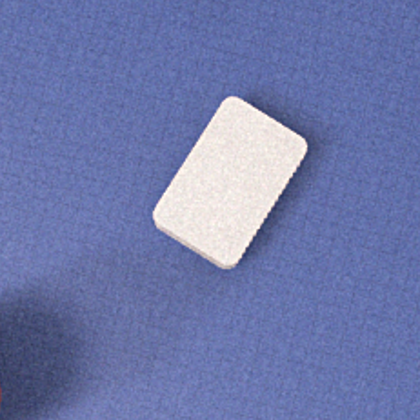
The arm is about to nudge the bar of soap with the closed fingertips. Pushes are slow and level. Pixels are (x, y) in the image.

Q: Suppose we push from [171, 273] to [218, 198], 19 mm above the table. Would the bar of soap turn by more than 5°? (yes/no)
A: no
